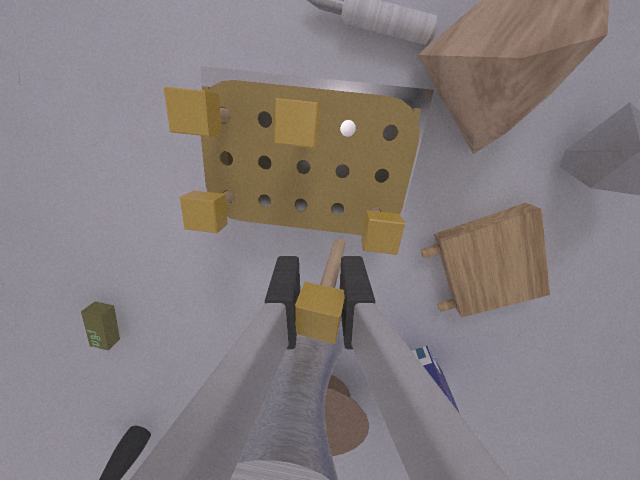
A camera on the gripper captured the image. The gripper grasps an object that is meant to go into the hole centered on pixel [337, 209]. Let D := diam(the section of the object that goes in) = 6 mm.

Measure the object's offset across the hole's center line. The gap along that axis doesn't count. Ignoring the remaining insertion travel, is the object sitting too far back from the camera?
Yes.
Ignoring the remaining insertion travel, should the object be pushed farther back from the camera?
No.
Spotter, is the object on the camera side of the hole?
No
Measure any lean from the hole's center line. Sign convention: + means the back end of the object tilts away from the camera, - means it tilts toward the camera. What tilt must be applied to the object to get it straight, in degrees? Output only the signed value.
-8
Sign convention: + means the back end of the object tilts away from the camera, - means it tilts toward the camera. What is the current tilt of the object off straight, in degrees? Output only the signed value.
+8
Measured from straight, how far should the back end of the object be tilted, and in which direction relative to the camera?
8°, toward the camera
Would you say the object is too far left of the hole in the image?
No
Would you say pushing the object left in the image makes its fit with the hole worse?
No
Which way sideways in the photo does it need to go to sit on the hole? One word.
left
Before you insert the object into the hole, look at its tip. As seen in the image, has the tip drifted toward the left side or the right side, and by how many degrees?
The right side, 9 degrees
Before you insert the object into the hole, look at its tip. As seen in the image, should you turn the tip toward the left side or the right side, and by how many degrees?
The left side, 9 degrees
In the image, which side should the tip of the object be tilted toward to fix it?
Left
